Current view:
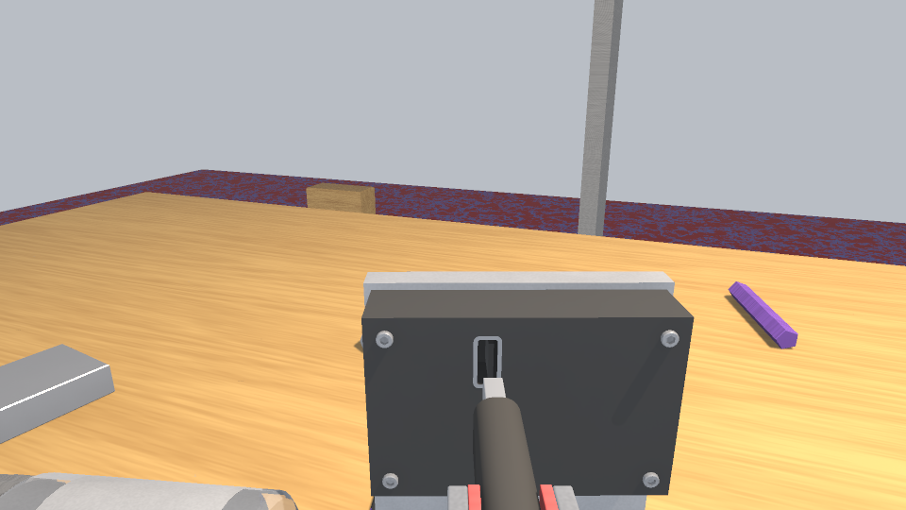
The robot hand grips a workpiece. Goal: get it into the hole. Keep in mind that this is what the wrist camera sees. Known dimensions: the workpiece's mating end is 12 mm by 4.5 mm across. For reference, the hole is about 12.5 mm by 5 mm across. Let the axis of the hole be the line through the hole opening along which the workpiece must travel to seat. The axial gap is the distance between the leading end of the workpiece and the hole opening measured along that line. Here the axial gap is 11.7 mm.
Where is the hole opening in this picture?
[487, 362]

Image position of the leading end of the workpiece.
[492, 400]

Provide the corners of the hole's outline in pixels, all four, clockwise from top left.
[477, 340], [498, 340], [496, 384], [477, 384]

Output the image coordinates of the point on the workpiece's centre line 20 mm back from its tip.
[499, 454]

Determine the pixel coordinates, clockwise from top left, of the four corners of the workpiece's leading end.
[483, 377], [502, 377], [501, 422], [482, 422]

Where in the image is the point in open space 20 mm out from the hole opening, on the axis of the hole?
[493, 407]

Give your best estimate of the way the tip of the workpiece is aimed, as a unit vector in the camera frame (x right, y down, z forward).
[-0.01, -0.32, 0.95]

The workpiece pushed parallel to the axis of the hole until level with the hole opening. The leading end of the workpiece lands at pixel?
[488, 374]

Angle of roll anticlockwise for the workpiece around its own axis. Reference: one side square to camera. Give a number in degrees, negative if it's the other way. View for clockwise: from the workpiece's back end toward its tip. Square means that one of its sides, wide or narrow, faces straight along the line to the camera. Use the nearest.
-8

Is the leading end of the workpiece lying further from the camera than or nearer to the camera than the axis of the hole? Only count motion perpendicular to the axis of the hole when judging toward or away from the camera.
further
